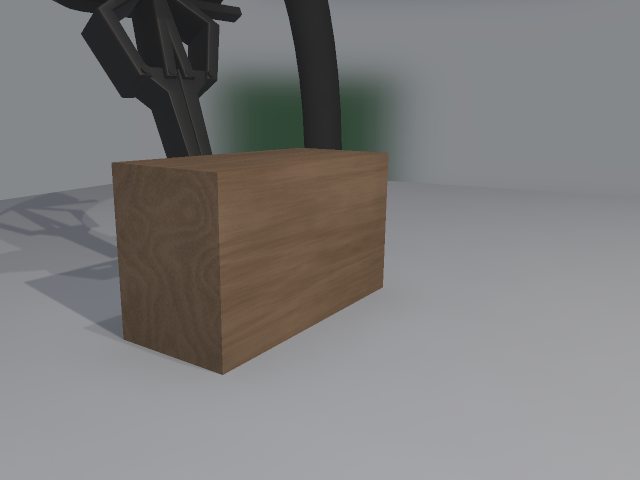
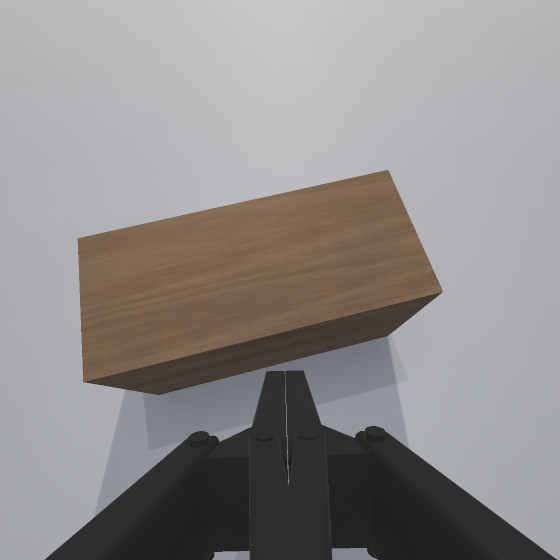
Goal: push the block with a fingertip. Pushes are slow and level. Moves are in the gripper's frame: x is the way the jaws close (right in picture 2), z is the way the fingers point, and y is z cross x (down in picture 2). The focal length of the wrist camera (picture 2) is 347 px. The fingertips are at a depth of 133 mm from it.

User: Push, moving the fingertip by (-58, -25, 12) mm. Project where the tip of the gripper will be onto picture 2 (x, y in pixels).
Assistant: (143, 333)

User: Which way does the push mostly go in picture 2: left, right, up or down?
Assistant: left

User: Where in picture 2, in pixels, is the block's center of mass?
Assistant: (259, 295)

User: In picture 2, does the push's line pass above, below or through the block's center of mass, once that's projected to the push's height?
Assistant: Below it

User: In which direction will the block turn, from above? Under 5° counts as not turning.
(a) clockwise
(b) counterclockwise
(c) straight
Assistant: a

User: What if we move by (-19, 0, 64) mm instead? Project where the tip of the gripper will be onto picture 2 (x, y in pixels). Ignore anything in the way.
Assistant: (251, 353)

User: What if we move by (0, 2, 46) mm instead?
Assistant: (284, 366)

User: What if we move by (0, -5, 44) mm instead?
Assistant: (284, 354)

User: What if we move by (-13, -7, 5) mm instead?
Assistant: (252, 376)

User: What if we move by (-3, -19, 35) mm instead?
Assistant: (277, 331)

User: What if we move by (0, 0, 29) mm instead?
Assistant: (284, 372)
